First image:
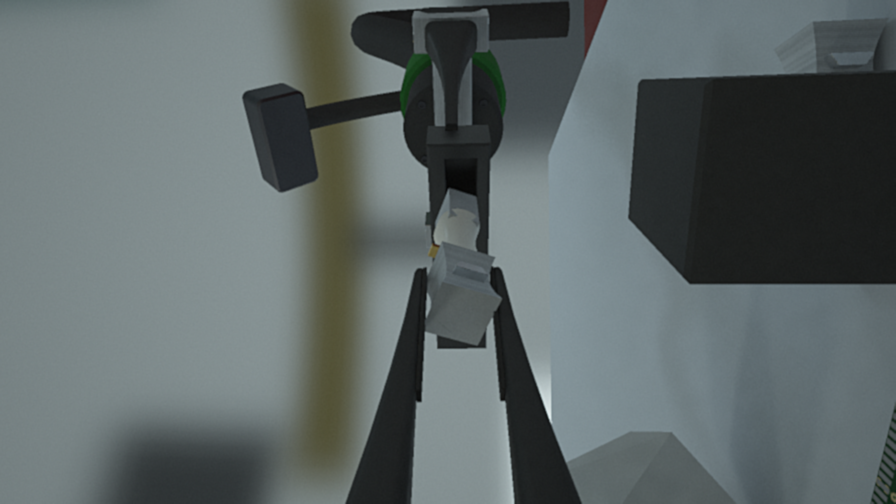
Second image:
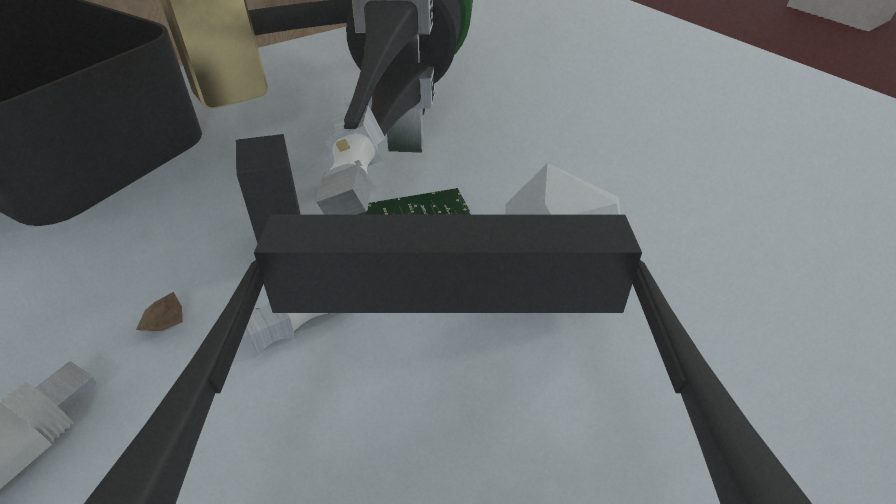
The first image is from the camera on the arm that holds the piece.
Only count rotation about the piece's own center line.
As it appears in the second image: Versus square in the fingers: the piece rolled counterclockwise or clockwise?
Counterclockwise
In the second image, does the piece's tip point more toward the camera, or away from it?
Toward
